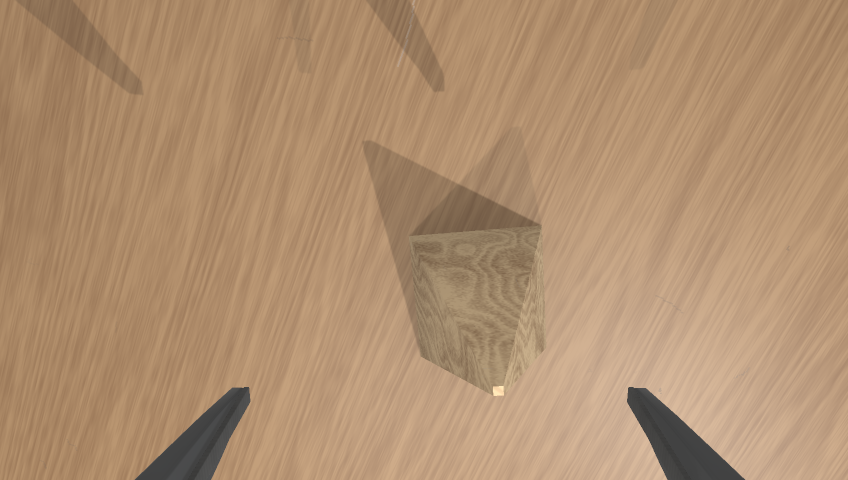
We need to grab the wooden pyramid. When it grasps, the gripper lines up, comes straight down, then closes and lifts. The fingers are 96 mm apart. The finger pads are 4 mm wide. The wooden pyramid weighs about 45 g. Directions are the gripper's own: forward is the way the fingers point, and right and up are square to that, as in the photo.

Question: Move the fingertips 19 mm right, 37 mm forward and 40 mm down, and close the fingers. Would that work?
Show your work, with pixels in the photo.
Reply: Open fingertips: [350, 443] and [640, 444]
Their height above the table: 55 mm
Way in: clear.
Between the pads: nothing. They close 21 mm to the side of it.
Answer: No
